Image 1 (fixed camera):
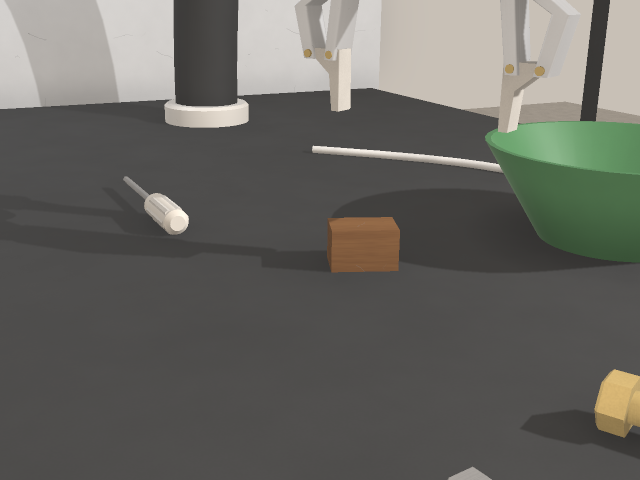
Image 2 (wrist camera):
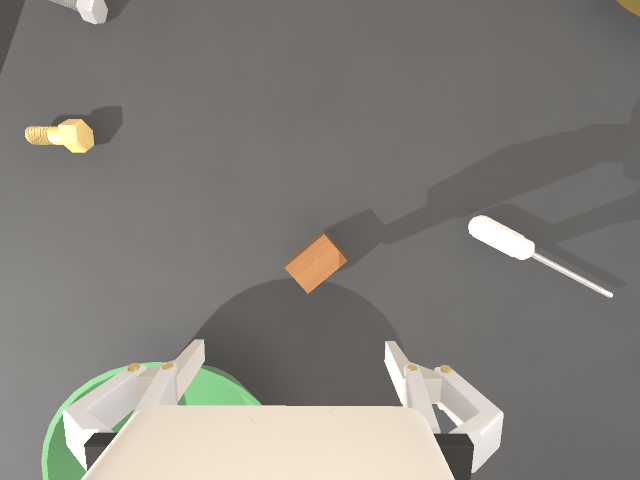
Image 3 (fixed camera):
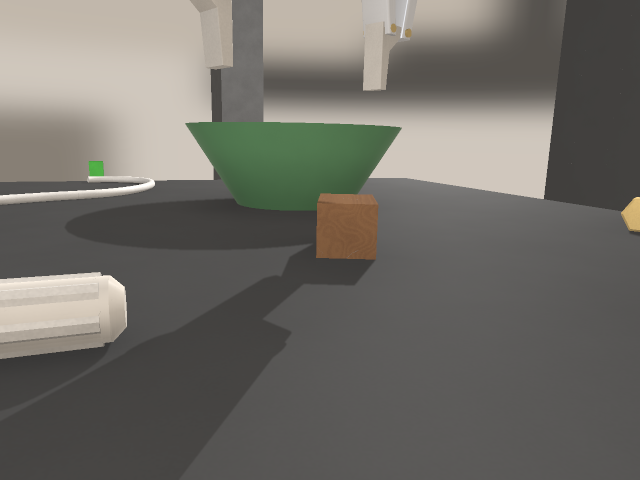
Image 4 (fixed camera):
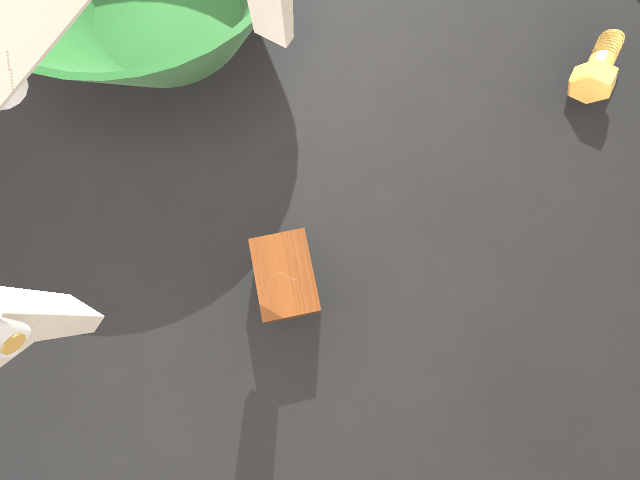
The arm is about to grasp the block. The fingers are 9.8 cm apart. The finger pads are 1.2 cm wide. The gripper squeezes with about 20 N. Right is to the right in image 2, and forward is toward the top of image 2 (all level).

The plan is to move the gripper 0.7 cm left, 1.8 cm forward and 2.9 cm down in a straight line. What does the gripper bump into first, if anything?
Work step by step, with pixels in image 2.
Path of the gripper's tip: (295, 350) to (286, 301)
Height above the table: 7.6 cm to 4.7 cm
Nothing is in the way.
Answer: Nothing
